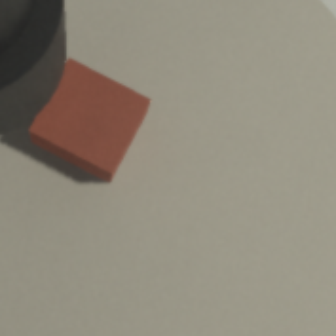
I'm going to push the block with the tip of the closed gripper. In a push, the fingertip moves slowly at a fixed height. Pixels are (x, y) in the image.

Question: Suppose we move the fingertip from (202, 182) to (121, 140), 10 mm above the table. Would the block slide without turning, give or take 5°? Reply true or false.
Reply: true
